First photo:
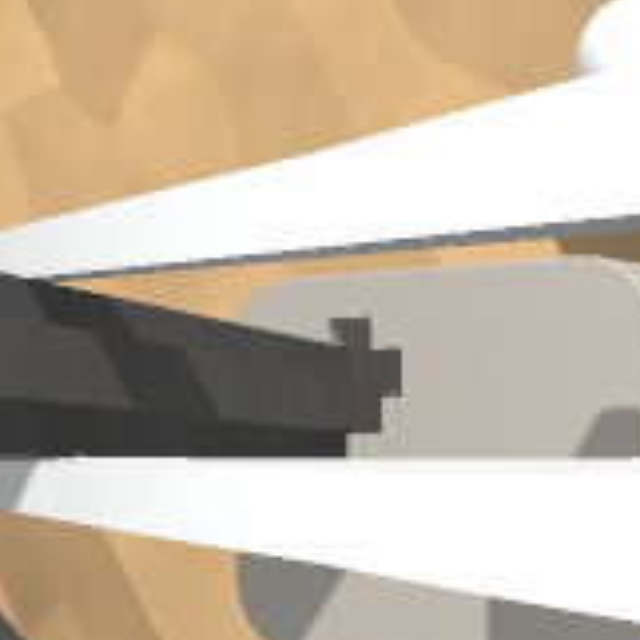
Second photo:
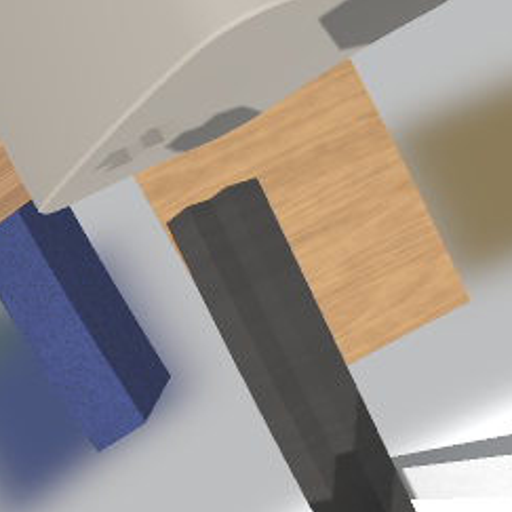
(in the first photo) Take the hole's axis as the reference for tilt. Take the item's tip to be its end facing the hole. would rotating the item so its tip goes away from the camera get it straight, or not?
no
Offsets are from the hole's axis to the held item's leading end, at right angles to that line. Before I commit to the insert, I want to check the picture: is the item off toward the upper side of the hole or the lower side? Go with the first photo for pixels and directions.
It's off toward the lower side in the picture.
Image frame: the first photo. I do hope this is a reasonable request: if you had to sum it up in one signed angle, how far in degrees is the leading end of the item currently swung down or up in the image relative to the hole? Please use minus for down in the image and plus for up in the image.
-6°
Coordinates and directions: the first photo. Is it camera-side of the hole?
Yes.
